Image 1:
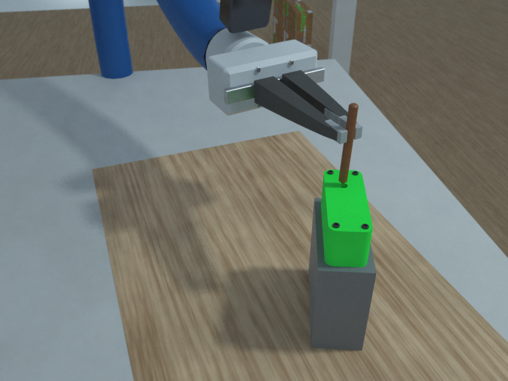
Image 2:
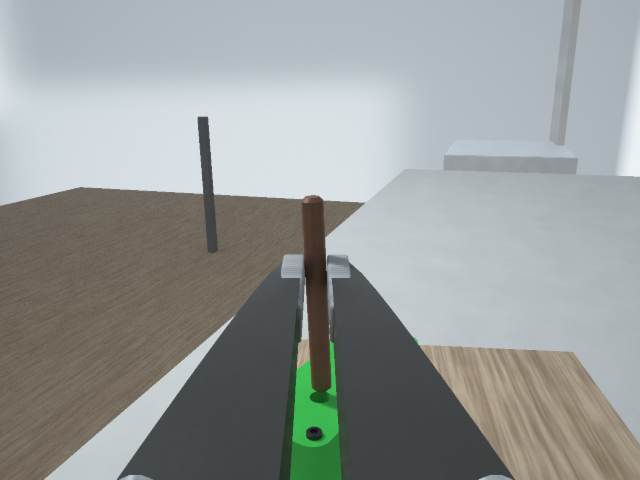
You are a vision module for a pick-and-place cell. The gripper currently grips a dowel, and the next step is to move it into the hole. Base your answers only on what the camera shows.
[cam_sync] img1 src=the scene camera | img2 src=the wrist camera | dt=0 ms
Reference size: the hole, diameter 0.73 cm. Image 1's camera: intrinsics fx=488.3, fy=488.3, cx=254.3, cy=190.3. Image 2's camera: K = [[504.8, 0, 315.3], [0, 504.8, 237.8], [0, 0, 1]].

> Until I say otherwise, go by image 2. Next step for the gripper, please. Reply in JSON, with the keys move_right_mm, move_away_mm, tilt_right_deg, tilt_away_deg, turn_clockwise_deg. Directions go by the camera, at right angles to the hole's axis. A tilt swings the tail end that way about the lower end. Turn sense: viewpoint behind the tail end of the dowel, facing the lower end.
{"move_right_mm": -0.5, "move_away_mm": 0.5, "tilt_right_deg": 2, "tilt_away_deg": 0, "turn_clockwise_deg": 0}
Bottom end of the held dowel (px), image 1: (342, 181)
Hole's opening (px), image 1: (343, 185)
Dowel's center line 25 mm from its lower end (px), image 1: (346, 153)
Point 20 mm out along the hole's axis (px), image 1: (345, 163)
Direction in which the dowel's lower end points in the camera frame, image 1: [-0.02, 0.83, 0.55]
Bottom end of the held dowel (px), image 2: (321, 388)
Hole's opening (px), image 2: (320, 396)
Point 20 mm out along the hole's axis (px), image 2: (319, 343)
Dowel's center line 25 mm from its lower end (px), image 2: (318, 320)
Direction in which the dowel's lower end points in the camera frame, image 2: [0.05, 0.96, 0.28]
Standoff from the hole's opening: 0.34 cm
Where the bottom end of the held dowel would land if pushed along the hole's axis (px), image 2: (321, 397)
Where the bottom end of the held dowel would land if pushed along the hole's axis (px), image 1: (342, 185)
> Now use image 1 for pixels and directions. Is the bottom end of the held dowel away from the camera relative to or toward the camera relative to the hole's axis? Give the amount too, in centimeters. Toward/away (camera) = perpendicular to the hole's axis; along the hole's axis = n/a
0.01 cm away
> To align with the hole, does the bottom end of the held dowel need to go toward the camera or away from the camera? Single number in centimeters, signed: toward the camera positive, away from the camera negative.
0.01
